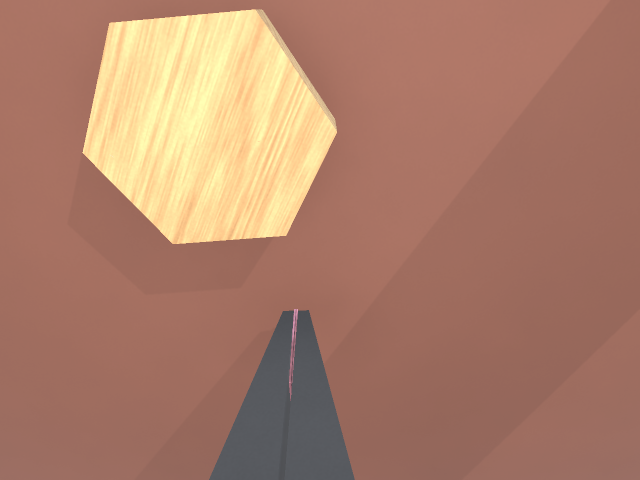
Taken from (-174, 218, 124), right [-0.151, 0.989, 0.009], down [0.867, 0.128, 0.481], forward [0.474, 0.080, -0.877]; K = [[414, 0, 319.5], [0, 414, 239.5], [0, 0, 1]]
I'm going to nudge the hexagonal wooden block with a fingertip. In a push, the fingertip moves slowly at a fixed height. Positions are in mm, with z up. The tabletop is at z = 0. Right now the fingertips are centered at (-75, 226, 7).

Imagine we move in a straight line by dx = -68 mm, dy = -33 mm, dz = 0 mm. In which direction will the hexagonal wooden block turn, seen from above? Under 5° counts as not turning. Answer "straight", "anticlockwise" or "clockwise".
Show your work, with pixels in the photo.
The push goes from (297, 325) to (208, 123).
In the photo, it goes mostly up.
The center of mass is at (214, 135).
The push's line passes through the center of mass.
Pushing up, through the center of mass, slides it with almost no turn.
Answer: straight

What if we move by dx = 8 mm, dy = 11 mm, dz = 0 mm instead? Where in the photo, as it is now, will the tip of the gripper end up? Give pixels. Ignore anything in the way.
(323, 345)

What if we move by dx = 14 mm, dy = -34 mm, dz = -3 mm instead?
(204, 338)
